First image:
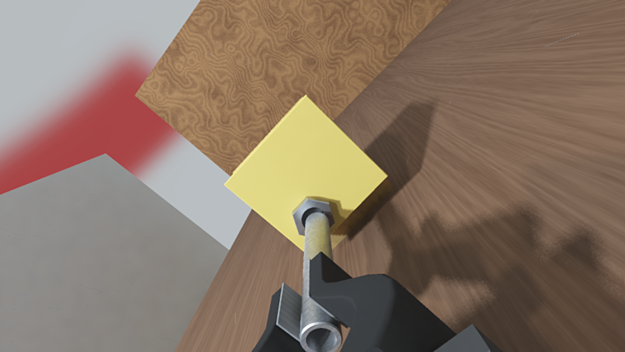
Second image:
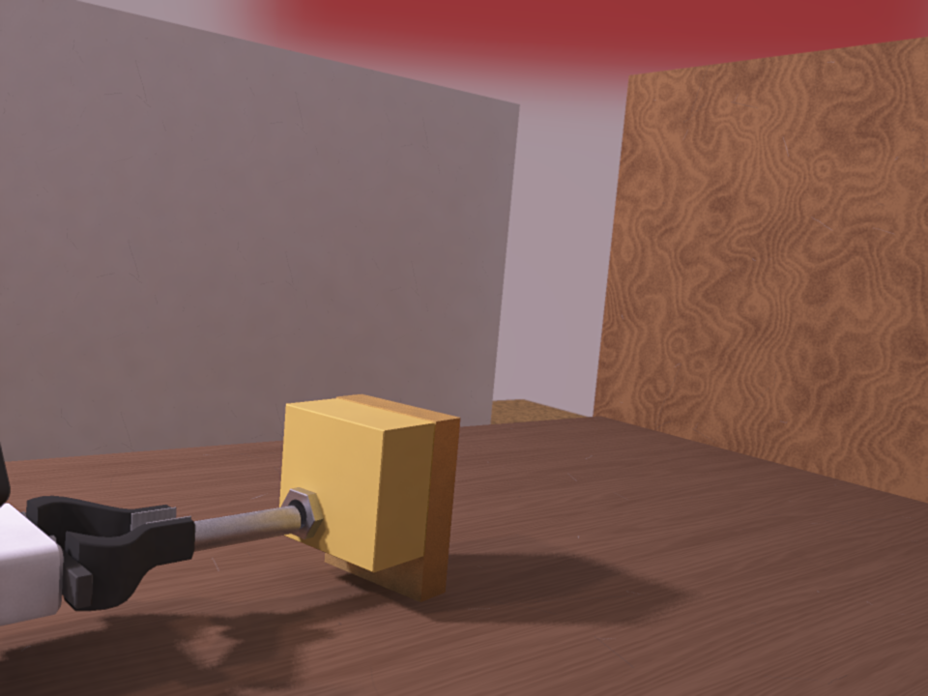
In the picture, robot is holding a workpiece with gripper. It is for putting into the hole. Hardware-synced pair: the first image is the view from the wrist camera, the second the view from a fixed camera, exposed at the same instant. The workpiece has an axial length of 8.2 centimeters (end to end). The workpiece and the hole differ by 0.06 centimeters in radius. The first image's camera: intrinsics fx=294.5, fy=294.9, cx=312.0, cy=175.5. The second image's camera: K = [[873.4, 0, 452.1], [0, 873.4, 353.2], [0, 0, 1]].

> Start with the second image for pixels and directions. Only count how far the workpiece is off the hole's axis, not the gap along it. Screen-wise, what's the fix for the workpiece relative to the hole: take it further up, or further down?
Take it further up on the screen.
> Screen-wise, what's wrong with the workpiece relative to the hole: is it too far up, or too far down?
It's too far down on the screen.
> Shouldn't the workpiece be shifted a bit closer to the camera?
Yes
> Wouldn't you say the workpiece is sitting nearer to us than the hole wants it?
No
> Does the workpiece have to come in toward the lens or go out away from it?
in
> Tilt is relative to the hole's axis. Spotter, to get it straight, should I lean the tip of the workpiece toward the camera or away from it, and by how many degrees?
Away from the camera, 7°
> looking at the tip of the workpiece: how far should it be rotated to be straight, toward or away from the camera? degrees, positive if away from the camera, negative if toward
+7°
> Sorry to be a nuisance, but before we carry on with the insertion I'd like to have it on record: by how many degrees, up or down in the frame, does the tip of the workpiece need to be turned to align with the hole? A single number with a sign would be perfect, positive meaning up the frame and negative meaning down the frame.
+3°
